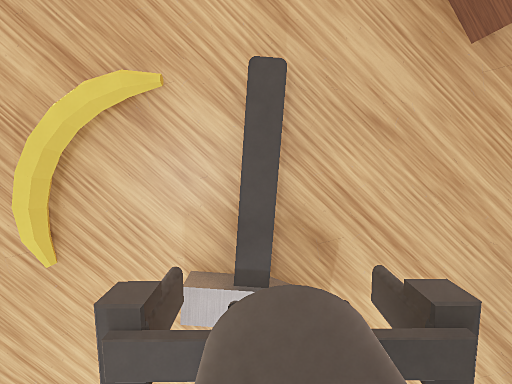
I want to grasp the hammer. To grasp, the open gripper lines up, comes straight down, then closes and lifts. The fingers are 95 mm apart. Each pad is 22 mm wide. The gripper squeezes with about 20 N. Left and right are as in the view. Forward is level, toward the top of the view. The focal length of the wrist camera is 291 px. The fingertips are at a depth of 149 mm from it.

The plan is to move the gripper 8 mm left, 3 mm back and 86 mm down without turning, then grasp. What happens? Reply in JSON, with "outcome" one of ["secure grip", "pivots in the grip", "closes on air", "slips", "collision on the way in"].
{"outcome": "pivots in the grip"}

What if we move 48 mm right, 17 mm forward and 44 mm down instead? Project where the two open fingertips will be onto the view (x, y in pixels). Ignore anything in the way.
[273, 231] and [419, 229]

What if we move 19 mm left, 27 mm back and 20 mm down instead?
[161, 314] and [322, 313]
